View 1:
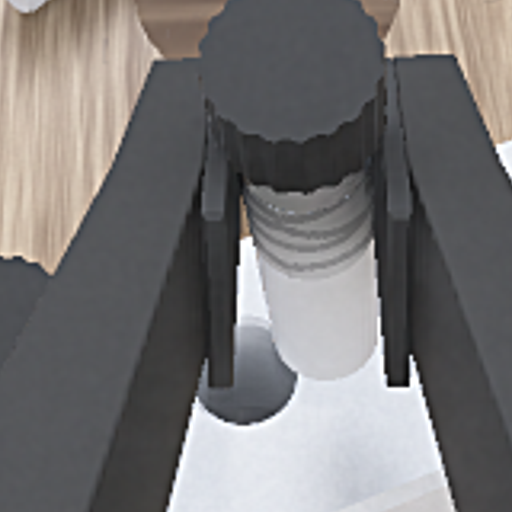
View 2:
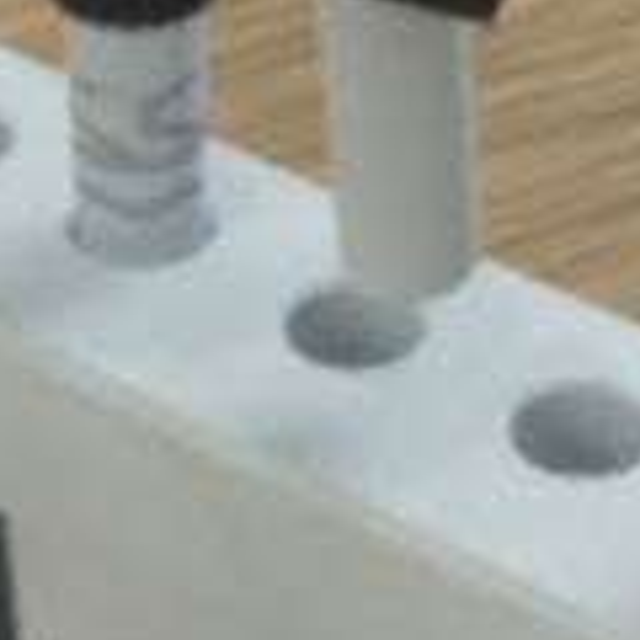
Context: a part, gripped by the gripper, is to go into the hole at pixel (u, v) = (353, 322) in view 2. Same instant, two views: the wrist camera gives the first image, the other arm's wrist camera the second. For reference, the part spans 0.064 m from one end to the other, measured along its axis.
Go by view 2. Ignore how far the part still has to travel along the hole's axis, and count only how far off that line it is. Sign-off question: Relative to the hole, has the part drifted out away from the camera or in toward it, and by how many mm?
In toward the camera, 8.5 mm
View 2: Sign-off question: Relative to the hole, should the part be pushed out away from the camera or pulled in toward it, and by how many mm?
Out away from the camera, 8.5 mm
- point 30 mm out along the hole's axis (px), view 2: (356, 38)
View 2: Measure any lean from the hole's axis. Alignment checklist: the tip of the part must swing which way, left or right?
left
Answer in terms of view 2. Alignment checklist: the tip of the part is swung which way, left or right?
right
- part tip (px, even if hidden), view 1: (326, 331)
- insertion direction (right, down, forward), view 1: [0.03, 0.59, 0.80]
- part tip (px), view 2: (410, 267)
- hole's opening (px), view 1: (244, 371)
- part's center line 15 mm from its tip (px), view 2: (399, 120)
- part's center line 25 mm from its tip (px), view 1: (315, 245)
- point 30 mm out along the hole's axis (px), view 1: (233, 261)
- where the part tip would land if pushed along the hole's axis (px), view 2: (407, 379)
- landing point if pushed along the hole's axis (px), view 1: (326, 372)
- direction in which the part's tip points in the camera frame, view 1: [0.08, 0.54, 0.84]
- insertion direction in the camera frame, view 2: [-0.04, 0.81, 0.59]
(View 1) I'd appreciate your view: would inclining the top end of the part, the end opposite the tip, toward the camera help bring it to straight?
No
